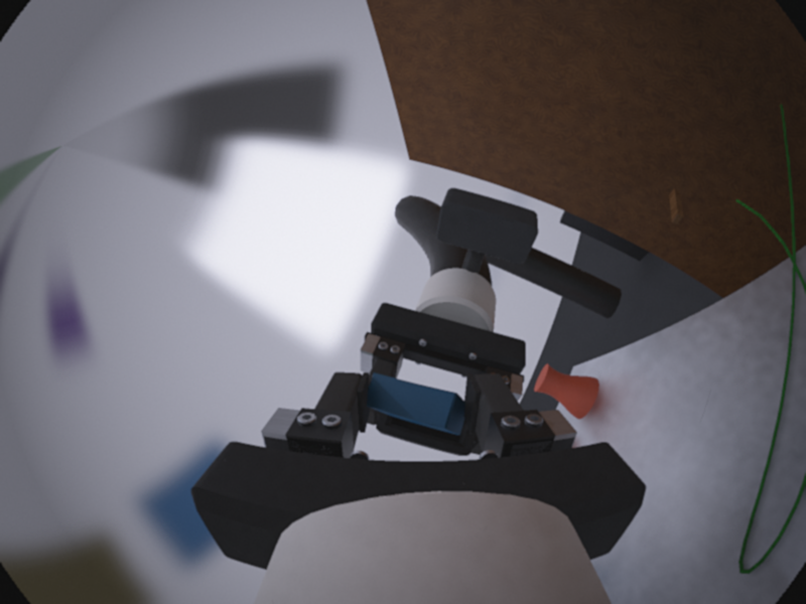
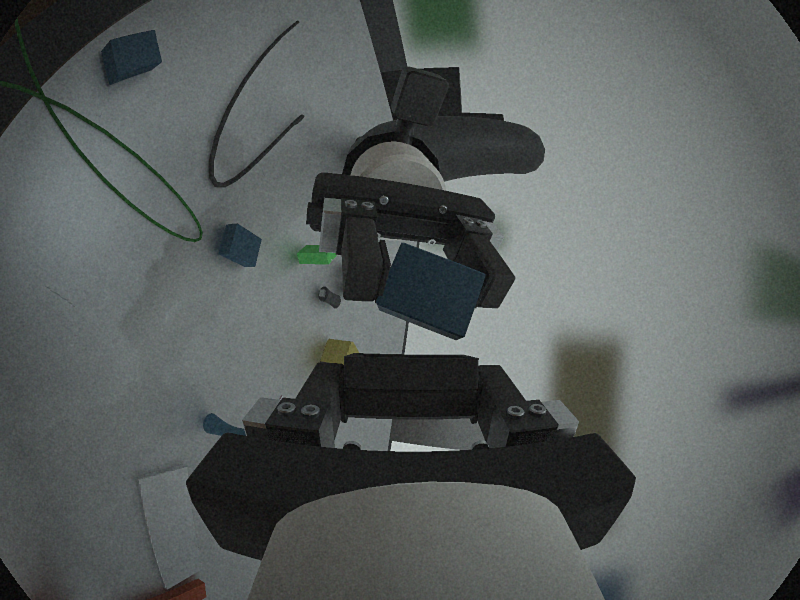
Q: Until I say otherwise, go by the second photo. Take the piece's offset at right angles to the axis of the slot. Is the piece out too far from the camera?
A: No
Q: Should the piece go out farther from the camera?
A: Yes
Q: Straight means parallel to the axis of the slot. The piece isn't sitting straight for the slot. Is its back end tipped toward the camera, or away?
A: Away
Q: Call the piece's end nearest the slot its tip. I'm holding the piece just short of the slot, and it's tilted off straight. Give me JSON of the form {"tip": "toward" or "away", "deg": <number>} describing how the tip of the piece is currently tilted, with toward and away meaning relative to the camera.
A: {"tip": "toward", "deg": 6}
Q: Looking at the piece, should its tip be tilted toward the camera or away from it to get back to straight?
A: away
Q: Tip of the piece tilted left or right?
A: Left
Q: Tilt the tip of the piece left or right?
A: Right
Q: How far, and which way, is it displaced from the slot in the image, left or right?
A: 3.1 mm right
